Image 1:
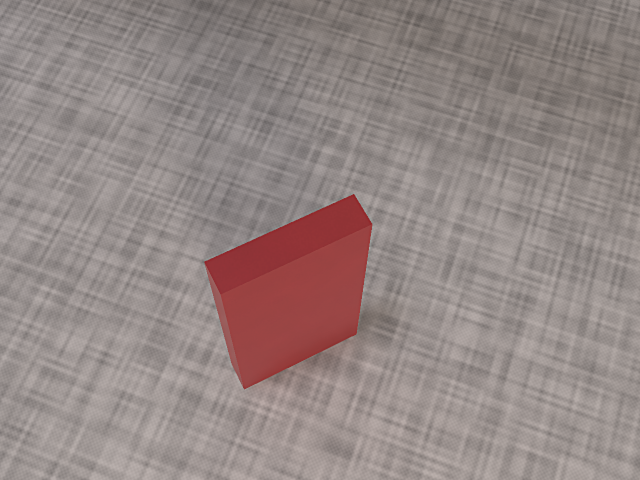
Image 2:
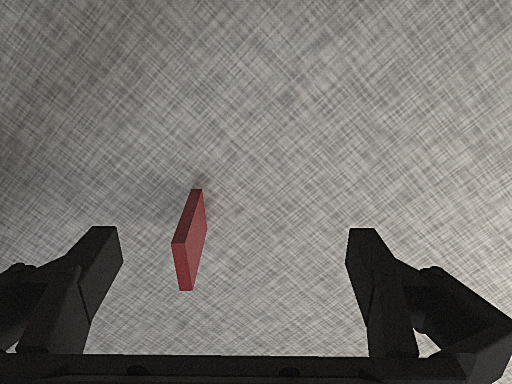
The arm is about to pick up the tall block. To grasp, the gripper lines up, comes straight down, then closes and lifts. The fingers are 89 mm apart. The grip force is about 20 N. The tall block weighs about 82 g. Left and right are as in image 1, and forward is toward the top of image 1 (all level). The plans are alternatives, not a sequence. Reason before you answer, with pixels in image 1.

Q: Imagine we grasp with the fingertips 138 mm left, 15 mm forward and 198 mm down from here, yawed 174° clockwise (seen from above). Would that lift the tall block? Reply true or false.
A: Open fingertips: (288, 157) and (408, 335)
Their height above the table: 82 mm
Way in: clear.
The fingers overlap it by 33 mm from their tips.
Width at the pads: 15 mm
Once gripped, the pads press on it head-on.
Weight: about 82 g
Center of mass: (292, 303), 25 mm horizontally from the middle of where it's gripped
The pads can hold that.
Answer: true

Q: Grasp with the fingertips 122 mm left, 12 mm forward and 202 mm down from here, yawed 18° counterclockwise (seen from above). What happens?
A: Open fingertips: (310, 181) and (469, 334)
Their height above the table: 78 mm
Way in: clear.
The fingers overlap it by 36 mm from their tips.
They meet a corner or a slope.
That's too steep for friction to hold.
Answer: It slips out as the fingers close.

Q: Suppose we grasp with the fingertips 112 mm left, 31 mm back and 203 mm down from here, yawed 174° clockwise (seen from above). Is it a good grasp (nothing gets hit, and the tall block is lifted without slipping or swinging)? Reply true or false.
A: Open fingertips: (352, 266) and (485, 465)
Their height above the table: 77 mm
Way in: a finger hits the tall block at (335, 232).
Answer: false

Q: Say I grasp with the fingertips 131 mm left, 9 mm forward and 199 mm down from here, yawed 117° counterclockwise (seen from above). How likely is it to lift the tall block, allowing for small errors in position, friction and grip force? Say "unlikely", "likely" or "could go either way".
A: Open fingertips: (291, 343) and (430, 179)
Their height above the table: 80 mm
Way in: clear.
The fingers overlap it by 34 mm from their tips.
They only catch its edge, so the first finger pushes it aside.
Answer: unlikely
